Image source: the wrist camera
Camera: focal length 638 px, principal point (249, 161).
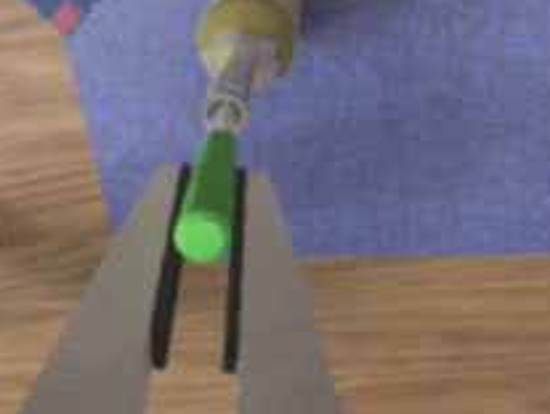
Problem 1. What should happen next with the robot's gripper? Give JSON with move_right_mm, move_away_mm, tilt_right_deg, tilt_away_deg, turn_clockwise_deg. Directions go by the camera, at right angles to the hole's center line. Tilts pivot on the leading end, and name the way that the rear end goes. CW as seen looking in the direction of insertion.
{"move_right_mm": 0.2, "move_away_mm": 4.3, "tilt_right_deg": -1, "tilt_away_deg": 13, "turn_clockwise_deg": 0}
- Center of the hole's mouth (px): (224, 115)
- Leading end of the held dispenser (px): (227, 102)
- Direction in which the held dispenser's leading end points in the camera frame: [0.00, -0.27, 0.96]
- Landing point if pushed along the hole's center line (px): (227, 102)
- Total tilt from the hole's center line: 13 deg
